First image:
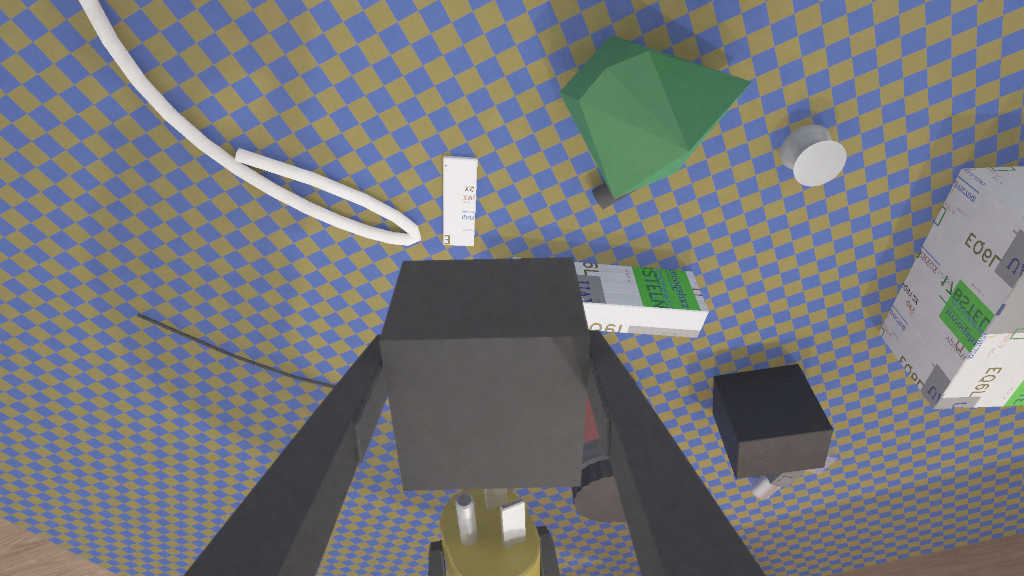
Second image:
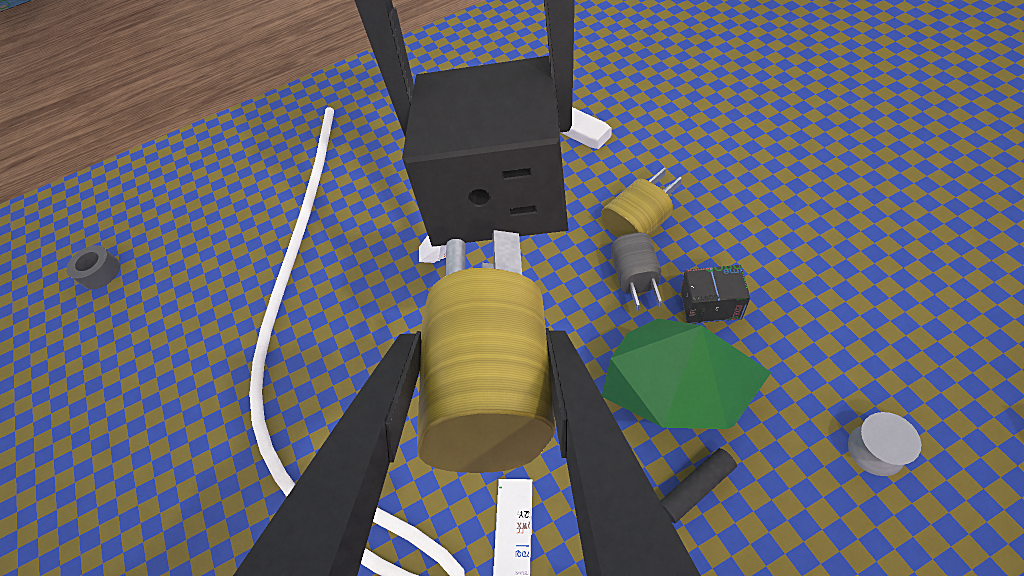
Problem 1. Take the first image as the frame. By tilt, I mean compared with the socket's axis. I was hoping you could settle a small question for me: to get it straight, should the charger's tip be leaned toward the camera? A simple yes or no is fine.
No

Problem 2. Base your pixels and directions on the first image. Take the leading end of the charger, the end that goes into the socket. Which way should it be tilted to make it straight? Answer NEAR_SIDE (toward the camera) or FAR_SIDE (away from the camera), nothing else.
FAR_SIDE

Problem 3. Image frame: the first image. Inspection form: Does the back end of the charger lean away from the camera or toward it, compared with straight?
The back end leans 6° away from the camera.

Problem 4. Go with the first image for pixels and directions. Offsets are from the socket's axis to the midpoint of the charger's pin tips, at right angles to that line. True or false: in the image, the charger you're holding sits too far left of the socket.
True
